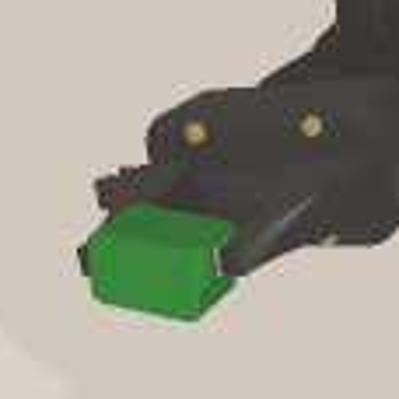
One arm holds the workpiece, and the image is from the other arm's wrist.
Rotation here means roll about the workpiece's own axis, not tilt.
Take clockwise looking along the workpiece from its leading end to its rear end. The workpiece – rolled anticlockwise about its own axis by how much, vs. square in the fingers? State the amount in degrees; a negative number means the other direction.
-12
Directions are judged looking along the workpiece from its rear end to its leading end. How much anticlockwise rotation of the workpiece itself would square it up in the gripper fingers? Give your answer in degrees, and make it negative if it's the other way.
-12
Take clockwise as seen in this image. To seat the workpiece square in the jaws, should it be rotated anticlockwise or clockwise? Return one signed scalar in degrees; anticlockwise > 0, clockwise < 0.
+12
